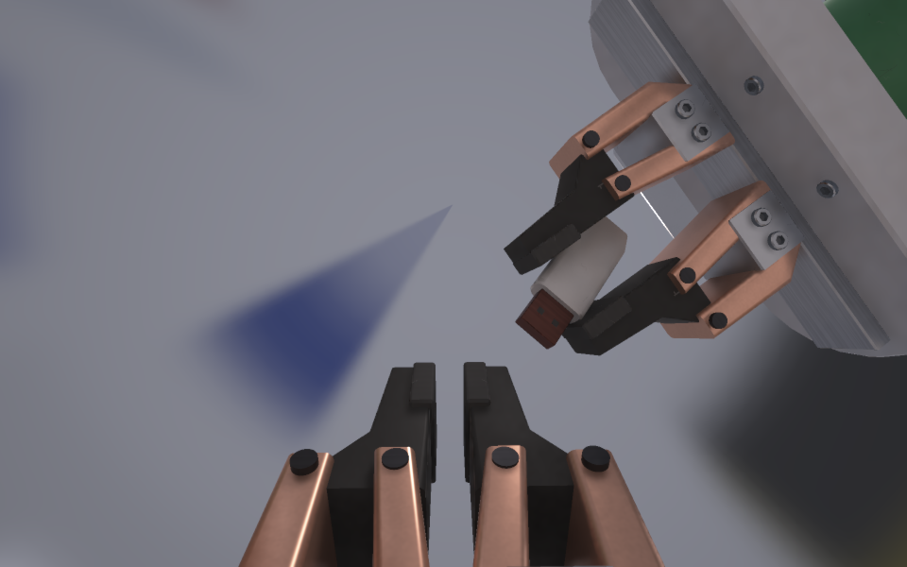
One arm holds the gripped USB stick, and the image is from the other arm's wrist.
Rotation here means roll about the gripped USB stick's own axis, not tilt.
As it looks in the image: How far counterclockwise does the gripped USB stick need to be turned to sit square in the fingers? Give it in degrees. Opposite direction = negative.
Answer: -7
